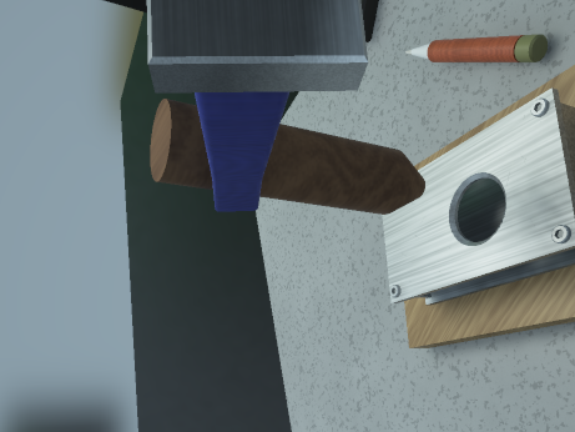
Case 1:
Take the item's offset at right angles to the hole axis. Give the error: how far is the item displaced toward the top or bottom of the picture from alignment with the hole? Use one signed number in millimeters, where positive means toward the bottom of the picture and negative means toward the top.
-4.9 mm
